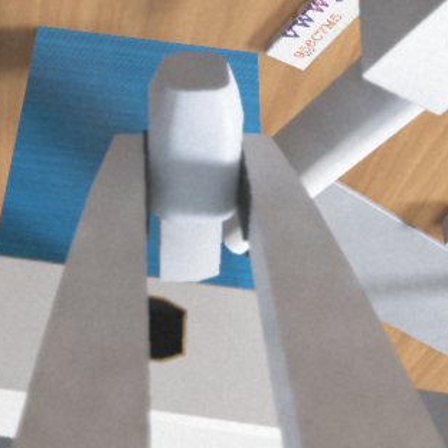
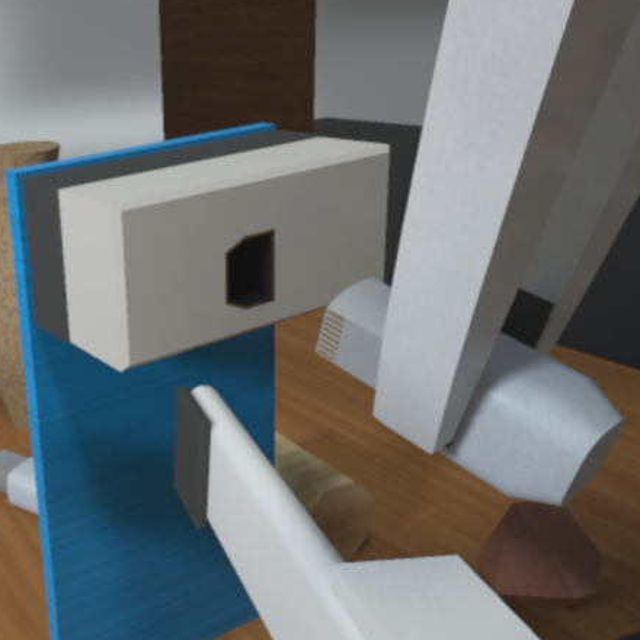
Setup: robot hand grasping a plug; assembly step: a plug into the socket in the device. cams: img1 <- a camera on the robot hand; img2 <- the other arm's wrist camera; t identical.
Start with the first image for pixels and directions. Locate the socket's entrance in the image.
(156, 328)
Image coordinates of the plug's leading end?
(187, 258)
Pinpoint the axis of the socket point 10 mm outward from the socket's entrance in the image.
(162, 305)
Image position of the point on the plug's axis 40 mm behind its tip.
(195, 81)
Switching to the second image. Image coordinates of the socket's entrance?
(250, 271)
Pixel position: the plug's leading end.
(340, 318)
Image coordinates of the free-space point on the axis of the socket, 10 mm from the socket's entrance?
(286, 283)
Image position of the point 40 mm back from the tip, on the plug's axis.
(577, 454)
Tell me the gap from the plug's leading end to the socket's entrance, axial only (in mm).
26 mm
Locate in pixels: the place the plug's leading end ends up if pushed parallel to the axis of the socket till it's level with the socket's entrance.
(240, 283)
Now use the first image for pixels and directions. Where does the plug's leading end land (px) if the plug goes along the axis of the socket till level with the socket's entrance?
(168, 321)
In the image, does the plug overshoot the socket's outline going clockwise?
No.
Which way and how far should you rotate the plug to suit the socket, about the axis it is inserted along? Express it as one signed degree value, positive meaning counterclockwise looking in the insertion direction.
-3°
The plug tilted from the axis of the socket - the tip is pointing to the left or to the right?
Right
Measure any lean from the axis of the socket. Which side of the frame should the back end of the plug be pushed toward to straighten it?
Right
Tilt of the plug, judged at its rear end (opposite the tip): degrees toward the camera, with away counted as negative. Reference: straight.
-14°
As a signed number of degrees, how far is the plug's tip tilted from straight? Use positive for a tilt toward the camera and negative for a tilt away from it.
+14°
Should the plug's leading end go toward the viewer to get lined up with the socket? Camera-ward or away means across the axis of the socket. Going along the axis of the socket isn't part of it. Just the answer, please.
Yes
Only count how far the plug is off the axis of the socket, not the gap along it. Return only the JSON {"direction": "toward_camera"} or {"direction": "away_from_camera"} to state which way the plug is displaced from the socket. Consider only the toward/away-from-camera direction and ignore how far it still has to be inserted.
{"direction": "away_from_camera"}
